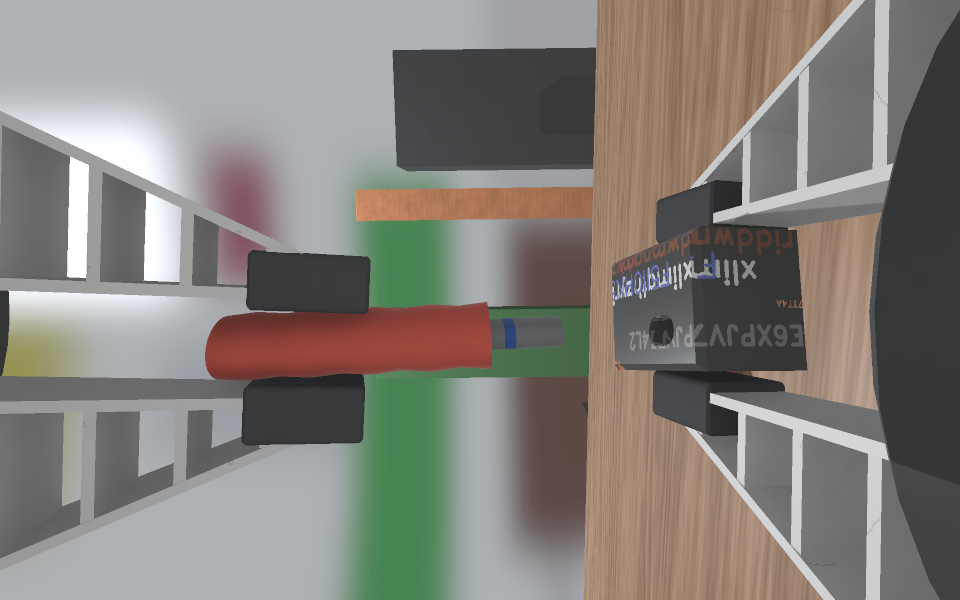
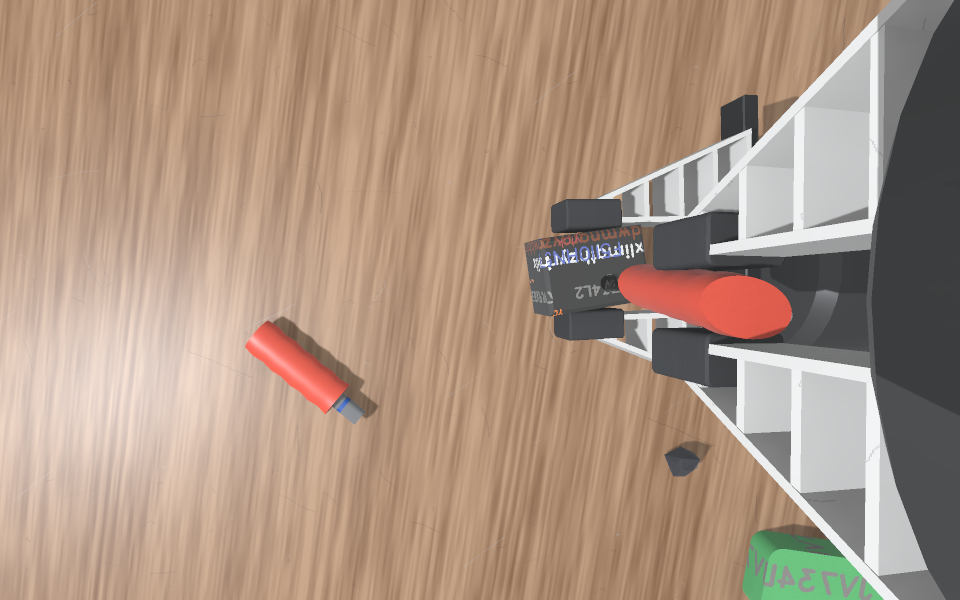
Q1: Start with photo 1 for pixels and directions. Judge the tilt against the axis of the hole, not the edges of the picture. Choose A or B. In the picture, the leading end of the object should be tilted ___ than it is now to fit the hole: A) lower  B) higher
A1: A
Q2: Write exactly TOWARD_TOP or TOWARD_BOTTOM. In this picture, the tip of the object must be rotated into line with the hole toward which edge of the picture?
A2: TOWARD_BOTTOM
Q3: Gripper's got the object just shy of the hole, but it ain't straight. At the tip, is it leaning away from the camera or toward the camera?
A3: Toward
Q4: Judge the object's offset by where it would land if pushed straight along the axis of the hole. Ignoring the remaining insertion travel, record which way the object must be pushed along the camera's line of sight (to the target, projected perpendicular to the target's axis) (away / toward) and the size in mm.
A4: Toward, 1.9 mm
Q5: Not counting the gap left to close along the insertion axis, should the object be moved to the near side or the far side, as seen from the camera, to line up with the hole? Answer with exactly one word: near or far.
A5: near
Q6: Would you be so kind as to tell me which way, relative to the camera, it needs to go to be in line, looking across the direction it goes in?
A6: Toward the camera
